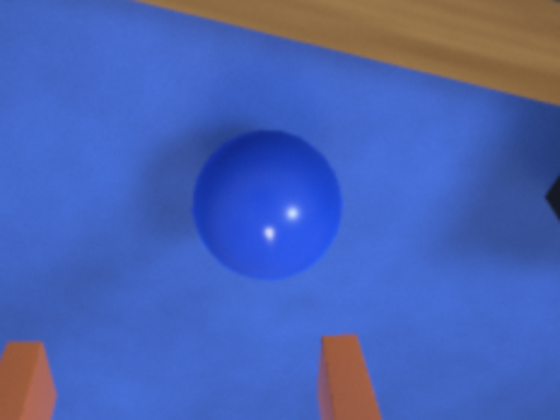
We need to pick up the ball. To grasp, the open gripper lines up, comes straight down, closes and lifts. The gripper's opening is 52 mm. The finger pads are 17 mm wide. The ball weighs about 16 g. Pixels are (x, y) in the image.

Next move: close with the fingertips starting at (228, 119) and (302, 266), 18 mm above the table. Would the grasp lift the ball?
Yes
